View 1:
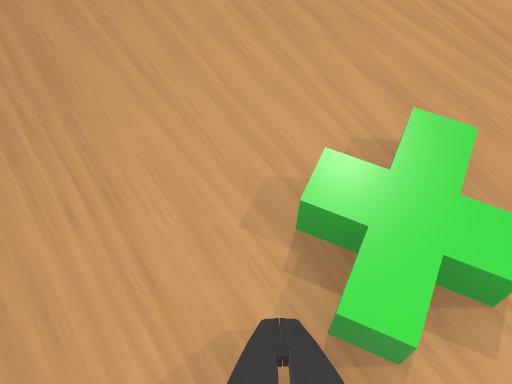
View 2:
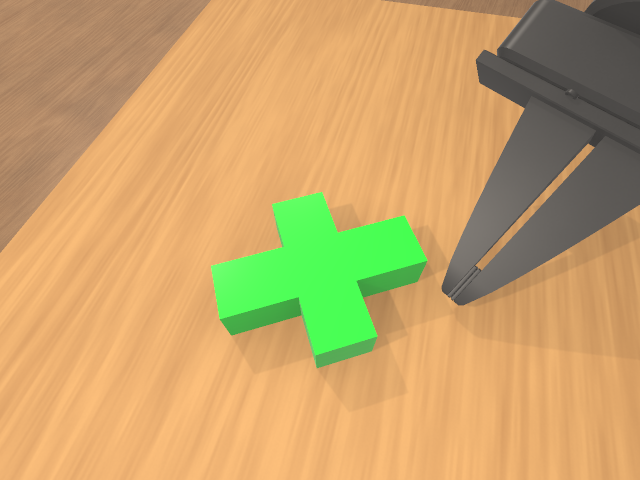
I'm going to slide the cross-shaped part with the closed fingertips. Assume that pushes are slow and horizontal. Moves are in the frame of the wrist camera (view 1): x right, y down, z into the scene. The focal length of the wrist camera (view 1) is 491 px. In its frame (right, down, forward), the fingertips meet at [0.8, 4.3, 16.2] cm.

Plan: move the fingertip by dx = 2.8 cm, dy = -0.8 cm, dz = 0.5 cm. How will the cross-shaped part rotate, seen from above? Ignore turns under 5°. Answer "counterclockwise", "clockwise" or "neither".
counterclockwise
